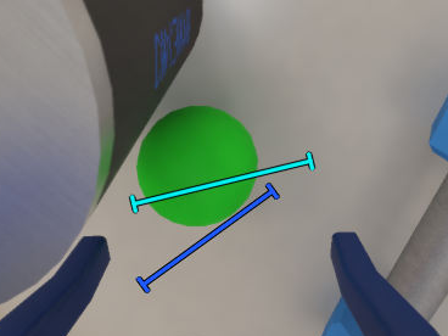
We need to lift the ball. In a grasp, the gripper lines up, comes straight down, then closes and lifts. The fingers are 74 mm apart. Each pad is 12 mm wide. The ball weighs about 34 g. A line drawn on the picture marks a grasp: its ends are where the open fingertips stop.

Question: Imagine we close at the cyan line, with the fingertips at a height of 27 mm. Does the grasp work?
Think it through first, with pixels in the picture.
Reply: Open fingertips: (133, 203) and (310, 160)
Way in: clear.
The fingers overlap it by 20 mm from their tips.
Width at the pads: 44 mm
Once gripped, the pads press on it about 20° from head-on.
Weight: about 34 g
Center of mass: (198, 164), 8 mm horizontally from the middle of where it's gripped
The pads can hold that.
Answer: Yes
